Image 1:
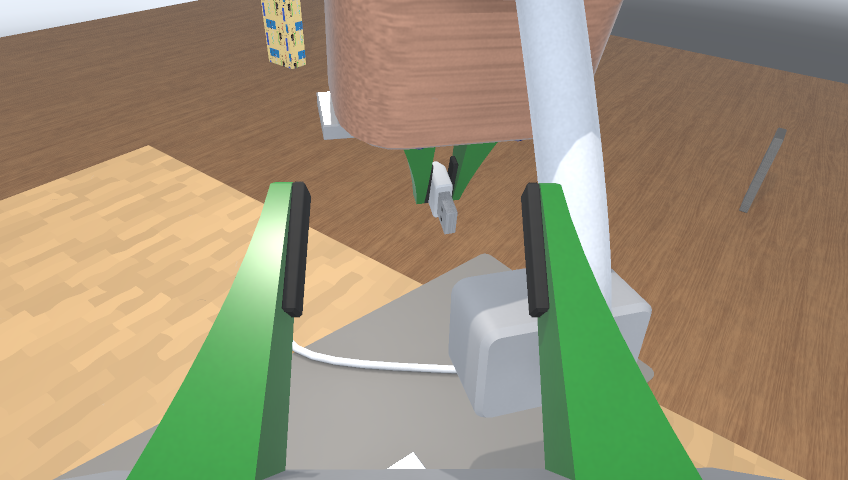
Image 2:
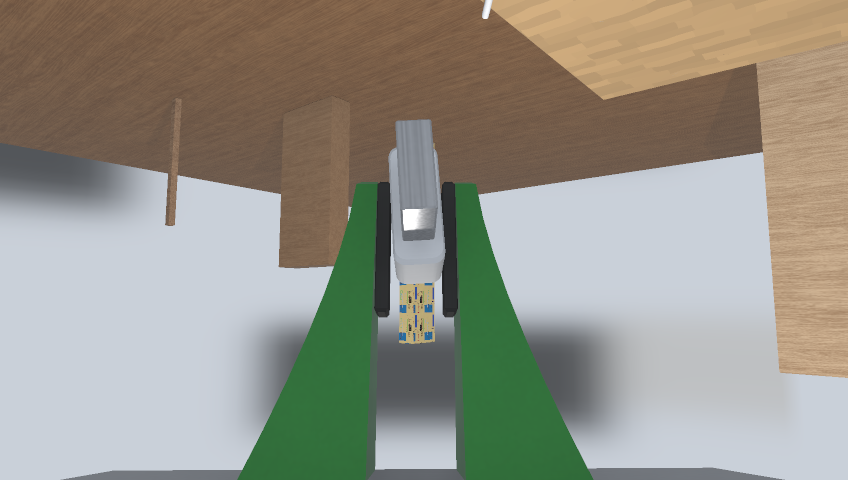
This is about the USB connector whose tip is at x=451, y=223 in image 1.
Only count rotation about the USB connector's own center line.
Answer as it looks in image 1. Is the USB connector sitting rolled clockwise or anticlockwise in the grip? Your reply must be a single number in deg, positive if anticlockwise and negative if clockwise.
4
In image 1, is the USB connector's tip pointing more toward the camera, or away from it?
toward
